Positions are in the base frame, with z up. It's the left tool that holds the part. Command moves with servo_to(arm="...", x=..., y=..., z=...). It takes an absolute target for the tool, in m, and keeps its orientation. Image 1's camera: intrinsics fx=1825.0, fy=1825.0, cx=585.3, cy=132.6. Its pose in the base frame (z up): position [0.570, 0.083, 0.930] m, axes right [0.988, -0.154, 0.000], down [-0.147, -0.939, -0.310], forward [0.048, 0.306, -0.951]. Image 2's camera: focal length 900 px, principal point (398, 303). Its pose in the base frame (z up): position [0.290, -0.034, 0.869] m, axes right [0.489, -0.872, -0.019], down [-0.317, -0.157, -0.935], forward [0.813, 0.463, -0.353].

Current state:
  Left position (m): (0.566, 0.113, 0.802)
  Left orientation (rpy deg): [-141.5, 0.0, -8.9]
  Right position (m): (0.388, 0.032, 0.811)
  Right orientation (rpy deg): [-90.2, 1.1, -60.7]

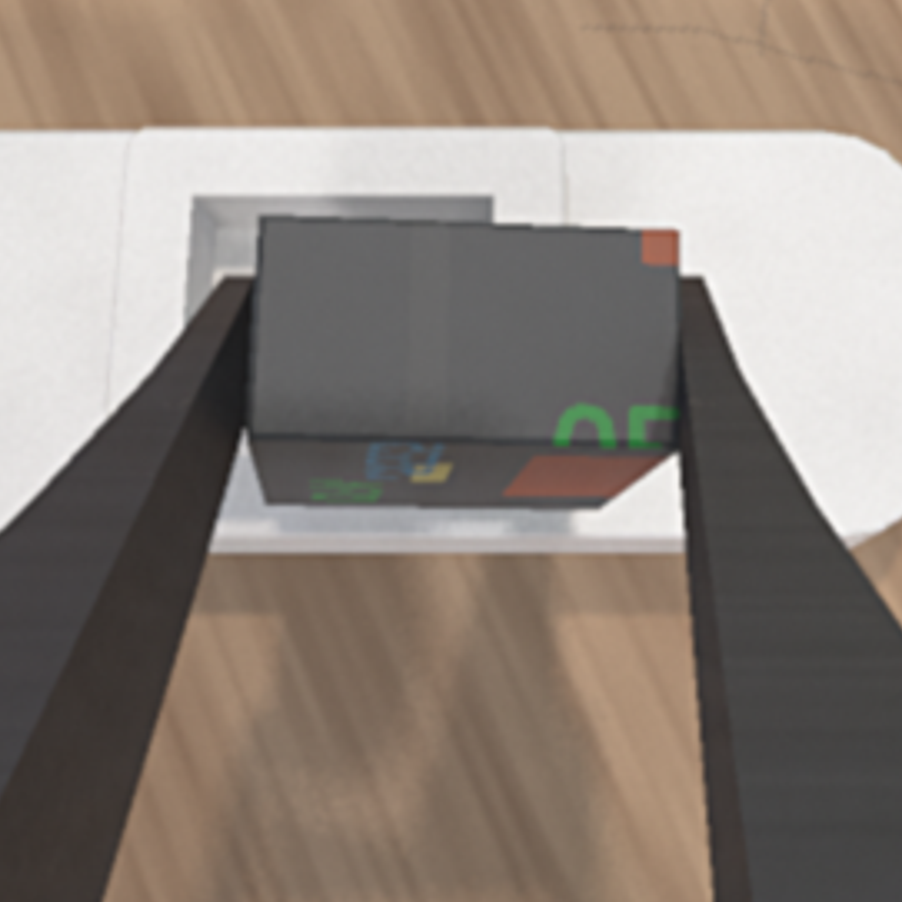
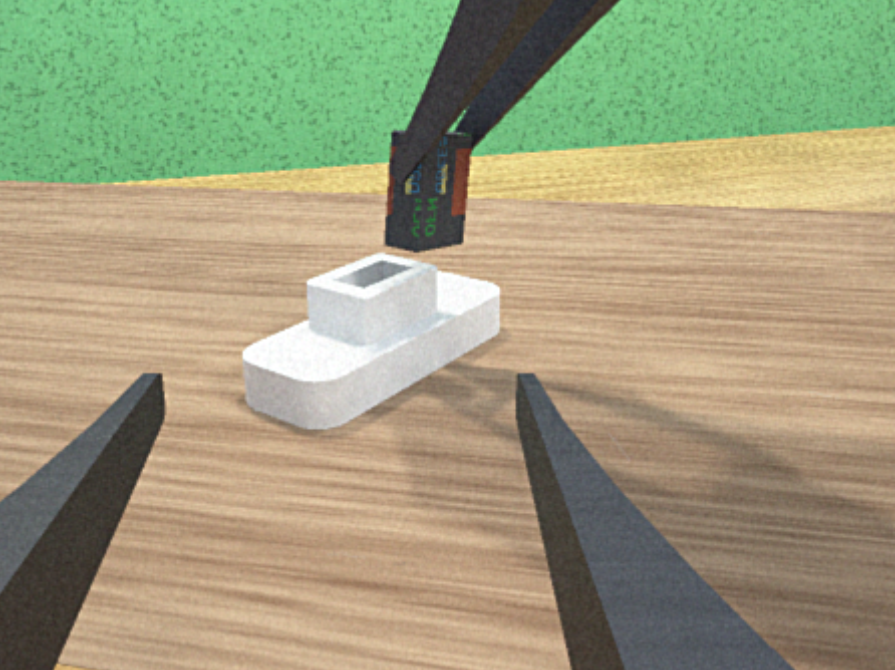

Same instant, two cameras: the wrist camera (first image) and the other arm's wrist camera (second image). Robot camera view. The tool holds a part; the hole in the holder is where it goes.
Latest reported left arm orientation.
[-141.5, 0.0, -8.9]
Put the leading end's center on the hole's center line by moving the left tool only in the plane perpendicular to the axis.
servo_to(arm="left", x=0.558, y=0.130, z=0.802)
